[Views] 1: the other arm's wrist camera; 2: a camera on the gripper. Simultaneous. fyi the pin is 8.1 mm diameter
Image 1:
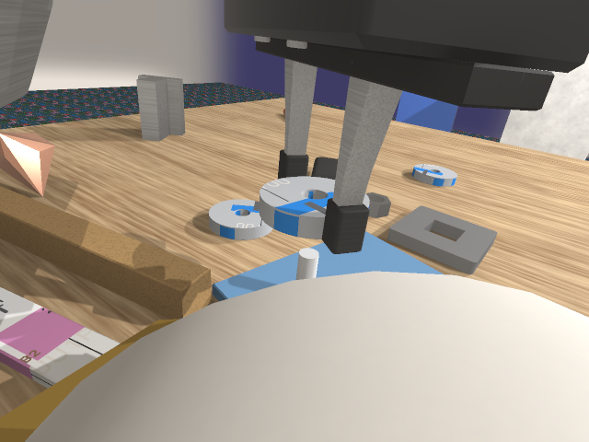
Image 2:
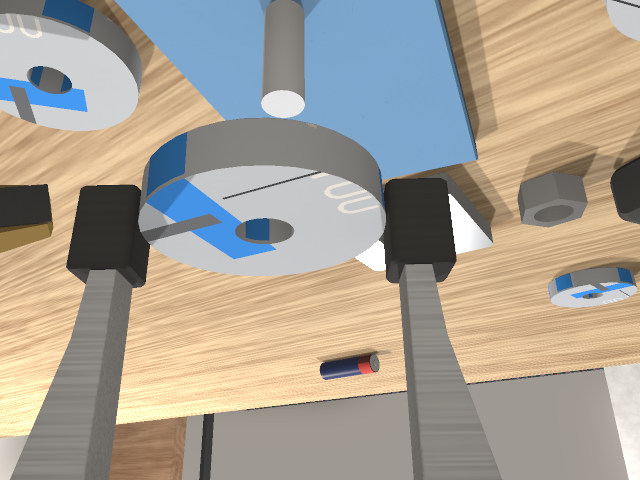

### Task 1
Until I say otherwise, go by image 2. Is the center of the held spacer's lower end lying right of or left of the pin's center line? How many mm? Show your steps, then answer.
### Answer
Leading end at [264, 189], pin at [283, 104]
Gap along the axis ≈ 18.9 mm
Pushed straight on, it lands at [267, 98]
Its miss has a component of 15.9 px left
Scale that way ≈ 5.47 px/mm
Offset = 15.9 / 5.47 = 2.9 mm
Final answer: left, 2.9 mm
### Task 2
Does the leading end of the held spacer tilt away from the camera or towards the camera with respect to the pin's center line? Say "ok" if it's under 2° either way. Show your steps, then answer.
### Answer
Leading end at [264, 189]
10 mm back along its center line: [264, 243]
If it were straight, that would be at [262, 244]
The difference has a component of 0.5 px towards the camera
At about 2.5 px/mm, that's 0.5 / 2.5 = 0.2 mm
Its rear end leans asin(0.2 / 10) = 1° that way, so its leading end points away from the camera
Final answer: ok
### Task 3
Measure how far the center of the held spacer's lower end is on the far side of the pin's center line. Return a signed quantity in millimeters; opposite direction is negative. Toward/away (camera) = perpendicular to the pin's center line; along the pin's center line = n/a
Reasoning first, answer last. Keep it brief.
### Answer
Image 2: leading end at [264, 189], pin at [283, 104]
Image 1: leading end at [312, 214], pin at [309, 253]
Let g be the gap along the axis, d the offset away from image 2's camera, and s the offset to the right in image 2
s ≈ -2.9 mm
In image 2 it looks 14.0 mm out along the axis: 0.79 g + 0.62 d + 0.01 s = 14.0
In image 1 it looks -0.5 mm across the axis (right is positive): 0.95 d - 0.33 s = -0.5
Solving: g = 19.0 mm, d = -1.5 mm
Final answer: -1.5
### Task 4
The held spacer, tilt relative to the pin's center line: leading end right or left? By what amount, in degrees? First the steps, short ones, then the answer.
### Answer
Leading end at [264, 189]
10 mm back along its center line: [264, 243]
If it were straight, that would be at [262, 244]
The difference has a component of 2.1 px right
At about 6.27 px/mm, that's 2.1 / 6.27 = 0.3 mm
Its rear end leans asin(0.3 / 10) = 2° that way, so its leading end points left
Final answer: left, 2°
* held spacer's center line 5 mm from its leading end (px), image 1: [313, 201]
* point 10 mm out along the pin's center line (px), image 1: [311, 231]
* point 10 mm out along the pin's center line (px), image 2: [282, 150]
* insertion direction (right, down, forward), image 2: [-0.01, -0.91, 0.41]
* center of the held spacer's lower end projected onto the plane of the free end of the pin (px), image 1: [307, 257]
